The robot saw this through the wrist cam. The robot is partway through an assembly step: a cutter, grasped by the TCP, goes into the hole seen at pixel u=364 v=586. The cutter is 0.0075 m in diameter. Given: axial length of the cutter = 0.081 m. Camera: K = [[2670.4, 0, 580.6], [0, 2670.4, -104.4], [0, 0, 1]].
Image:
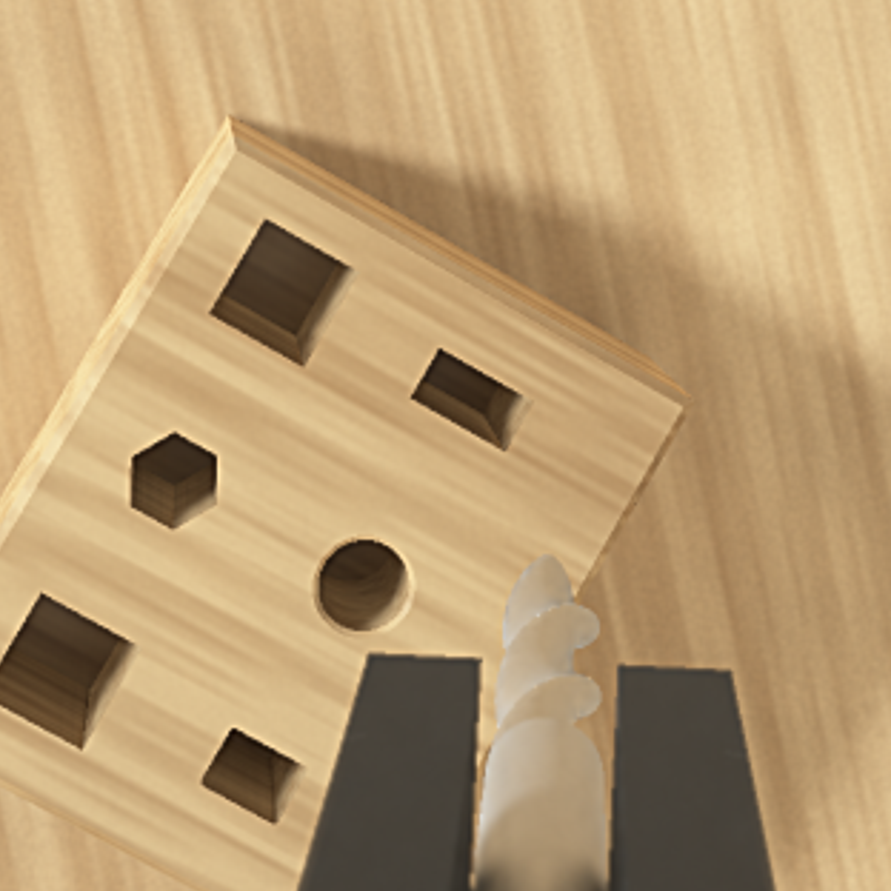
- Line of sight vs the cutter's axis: 14°
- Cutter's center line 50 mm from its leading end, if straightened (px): (661, 804)
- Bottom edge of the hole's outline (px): (364, 632)

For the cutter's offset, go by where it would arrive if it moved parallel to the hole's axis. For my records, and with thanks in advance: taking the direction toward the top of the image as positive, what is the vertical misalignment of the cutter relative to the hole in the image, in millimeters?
+9.1 mm

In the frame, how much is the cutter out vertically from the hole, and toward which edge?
9.1 mm, toward the top edge
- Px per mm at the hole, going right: 10.5
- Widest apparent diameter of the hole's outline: 93 px
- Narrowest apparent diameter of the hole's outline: 89 px
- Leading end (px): (552, 599)
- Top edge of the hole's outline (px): (364, 540)

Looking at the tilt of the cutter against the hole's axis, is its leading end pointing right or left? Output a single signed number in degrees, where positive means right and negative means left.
8
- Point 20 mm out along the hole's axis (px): (378, 643)
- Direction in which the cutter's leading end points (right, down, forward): [0.00, 0.01, 1.00]

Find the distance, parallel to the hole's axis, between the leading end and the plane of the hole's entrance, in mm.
Hard to tell when looking along the axis: about 29 to 56 mm. A side view would settle it.

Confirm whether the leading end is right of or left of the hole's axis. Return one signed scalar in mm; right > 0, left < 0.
12.3

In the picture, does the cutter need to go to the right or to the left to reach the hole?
It needs to go to the left.
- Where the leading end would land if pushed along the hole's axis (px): (492, 487)
